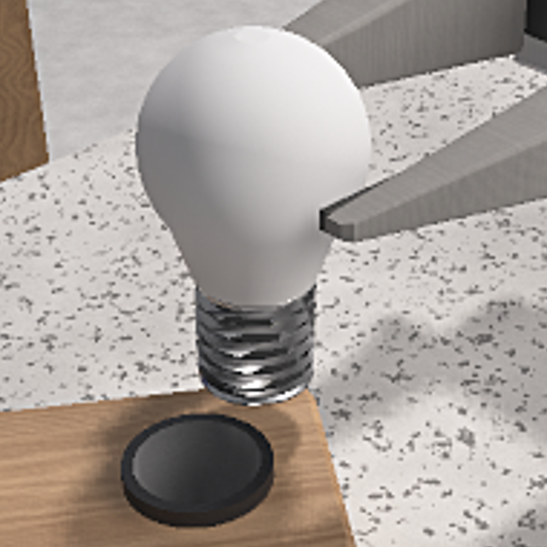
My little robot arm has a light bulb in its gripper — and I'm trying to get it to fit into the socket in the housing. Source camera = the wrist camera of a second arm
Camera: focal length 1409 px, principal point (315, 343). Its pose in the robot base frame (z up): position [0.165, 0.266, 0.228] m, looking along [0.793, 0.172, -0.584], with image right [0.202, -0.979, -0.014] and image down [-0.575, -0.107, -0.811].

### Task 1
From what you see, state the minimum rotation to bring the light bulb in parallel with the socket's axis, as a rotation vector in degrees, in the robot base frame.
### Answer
[-1, -2, 0]

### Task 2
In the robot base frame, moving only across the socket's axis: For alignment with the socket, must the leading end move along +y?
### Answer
Yes

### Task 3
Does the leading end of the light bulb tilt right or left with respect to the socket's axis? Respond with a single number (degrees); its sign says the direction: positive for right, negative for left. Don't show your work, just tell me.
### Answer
-1.8

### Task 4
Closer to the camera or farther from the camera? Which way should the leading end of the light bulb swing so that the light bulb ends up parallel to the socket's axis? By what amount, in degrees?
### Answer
Farther, 1.3°

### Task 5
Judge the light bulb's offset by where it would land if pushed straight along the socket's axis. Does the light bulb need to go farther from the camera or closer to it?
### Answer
Closer to the camera, by 17.3 mm.

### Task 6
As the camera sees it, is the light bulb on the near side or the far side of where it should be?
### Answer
the far side

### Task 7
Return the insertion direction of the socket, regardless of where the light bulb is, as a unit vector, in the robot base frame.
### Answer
[0.00, 0.00, -1.00]
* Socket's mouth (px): (197, 460)
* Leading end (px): (256, 374)
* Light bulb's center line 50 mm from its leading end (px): (253, 169)
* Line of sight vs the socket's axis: 49.7°
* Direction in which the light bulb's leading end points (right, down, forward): [-0.02, 0.83, 0.56]
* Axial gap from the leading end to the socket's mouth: 8.7 mm
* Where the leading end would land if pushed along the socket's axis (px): (257, 405)
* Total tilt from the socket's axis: 2.2°
